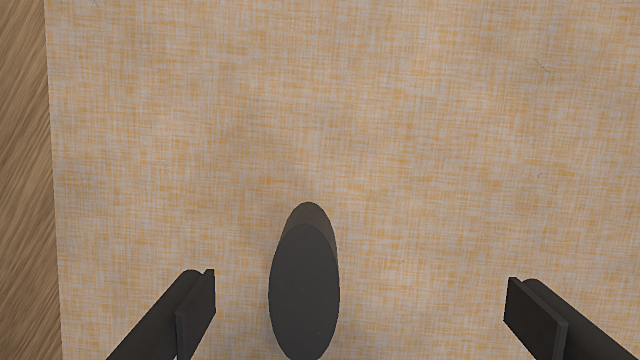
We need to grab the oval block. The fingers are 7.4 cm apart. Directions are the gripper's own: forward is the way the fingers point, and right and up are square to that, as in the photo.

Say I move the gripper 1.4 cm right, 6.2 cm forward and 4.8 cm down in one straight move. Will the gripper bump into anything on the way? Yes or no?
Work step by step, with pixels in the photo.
Path of the gripper's tip: (359, 294) to (373, 326)
Height above the table: 12.2 cm to 5.9 cm
Nothing is in the way.
Answer: No
